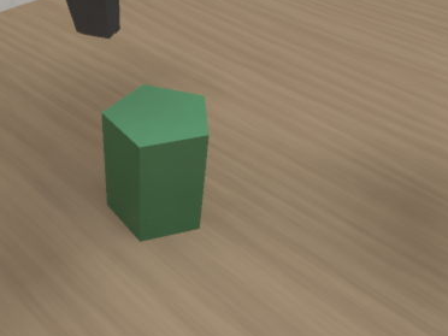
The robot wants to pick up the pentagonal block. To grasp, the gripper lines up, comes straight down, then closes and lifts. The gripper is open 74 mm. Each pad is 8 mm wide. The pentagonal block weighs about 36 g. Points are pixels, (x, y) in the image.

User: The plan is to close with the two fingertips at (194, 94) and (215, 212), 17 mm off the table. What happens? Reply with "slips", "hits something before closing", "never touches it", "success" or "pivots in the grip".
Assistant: slips
